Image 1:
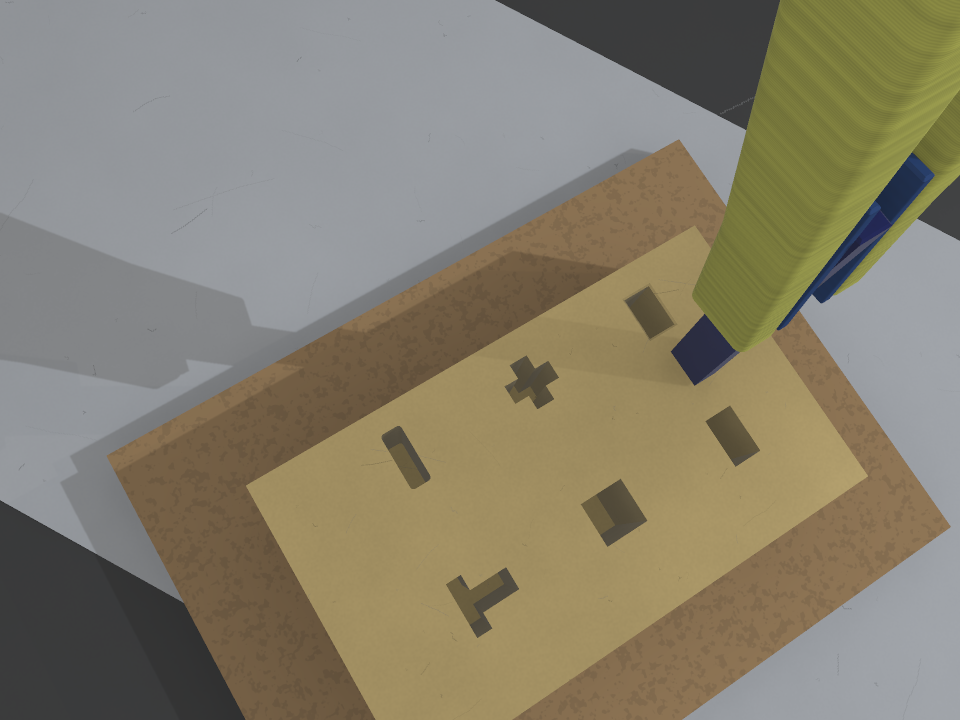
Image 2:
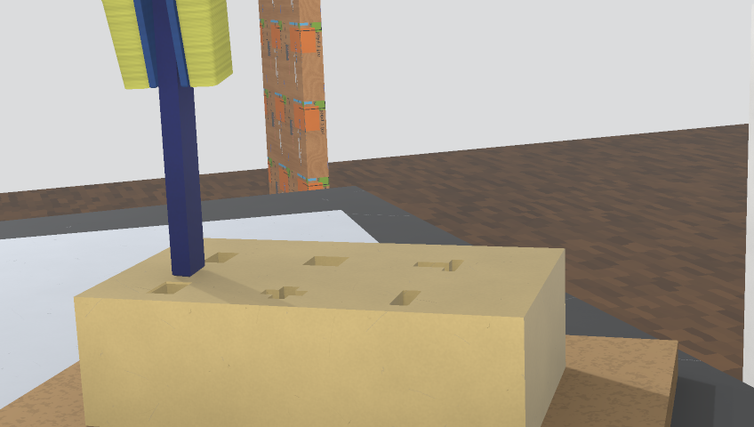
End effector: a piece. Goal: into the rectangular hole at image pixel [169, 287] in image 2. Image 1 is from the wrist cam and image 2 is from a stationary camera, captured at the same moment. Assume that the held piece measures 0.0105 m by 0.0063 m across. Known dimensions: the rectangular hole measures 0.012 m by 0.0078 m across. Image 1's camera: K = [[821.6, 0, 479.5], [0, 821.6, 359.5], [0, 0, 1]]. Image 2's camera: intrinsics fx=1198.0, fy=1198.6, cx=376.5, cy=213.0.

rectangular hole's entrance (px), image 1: (649,311)
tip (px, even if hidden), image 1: (691,362)
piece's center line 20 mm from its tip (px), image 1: (715,340)
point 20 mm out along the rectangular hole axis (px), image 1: (673,287)
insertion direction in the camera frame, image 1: [-0.08, 0.23, 0.97]
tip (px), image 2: (188,271)
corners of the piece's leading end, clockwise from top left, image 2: (174,275), (187,266), (202,267), (190,277)
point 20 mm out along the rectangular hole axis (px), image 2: (164,221)
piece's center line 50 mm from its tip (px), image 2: (177,112)
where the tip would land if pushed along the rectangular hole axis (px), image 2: (188,273)
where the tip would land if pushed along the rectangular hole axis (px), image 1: (691,363)

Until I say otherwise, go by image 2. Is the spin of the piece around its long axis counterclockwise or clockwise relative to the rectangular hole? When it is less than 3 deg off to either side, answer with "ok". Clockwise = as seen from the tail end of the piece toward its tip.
ok

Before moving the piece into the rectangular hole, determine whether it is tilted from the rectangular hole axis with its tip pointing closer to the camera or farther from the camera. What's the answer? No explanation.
farther

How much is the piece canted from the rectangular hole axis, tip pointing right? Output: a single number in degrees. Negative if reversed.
-0.2

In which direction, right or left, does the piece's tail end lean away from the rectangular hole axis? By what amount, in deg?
right, 0.2 deg

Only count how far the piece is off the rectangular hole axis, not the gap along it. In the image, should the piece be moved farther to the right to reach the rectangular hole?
No

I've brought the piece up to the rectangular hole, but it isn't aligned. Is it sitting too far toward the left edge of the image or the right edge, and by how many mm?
The right edge, 6.2 mm

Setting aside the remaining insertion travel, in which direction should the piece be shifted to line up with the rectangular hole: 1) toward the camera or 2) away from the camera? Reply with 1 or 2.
1

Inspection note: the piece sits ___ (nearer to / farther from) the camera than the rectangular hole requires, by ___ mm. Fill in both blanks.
Farther from, 15.7 mm
